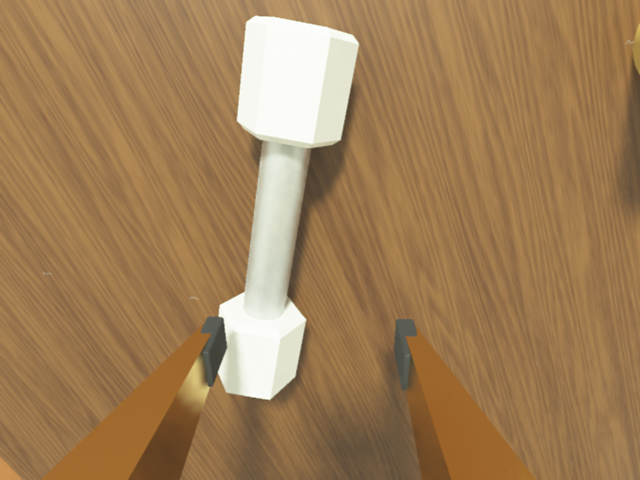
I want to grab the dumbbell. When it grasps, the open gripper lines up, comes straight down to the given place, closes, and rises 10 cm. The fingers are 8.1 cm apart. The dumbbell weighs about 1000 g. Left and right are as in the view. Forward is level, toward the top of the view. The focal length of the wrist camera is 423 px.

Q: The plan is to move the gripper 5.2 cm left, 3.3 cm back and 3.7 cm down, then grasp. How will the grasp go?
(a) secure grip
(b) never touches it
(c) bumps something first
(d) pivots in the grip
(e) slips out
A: c

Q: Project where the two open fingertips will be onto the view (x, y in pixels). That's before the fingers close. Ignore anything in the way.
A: (159, 339) and (294, 341)

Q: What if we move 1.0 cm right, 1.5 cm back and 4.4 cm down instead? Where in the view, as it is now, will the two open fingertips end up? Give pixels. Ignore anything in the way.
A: (263, 310) and (401, 311)

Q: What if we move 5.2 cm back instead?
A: (234, 414) and (387, 417)

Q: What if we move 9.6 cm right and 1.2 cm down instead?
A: (421, 322) and (586, 325)

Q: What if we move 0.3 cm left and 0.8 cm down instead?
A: (224, 322) and (386, 324)

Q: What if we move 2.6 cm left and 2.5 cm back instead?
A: (178, 372) and (338, 375)

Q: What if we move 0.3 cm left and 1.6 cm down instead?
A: (228, 313) and (385, 315)

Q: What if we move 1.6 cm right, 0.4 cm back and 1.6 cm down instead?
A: (263, 322) and (420, 324)
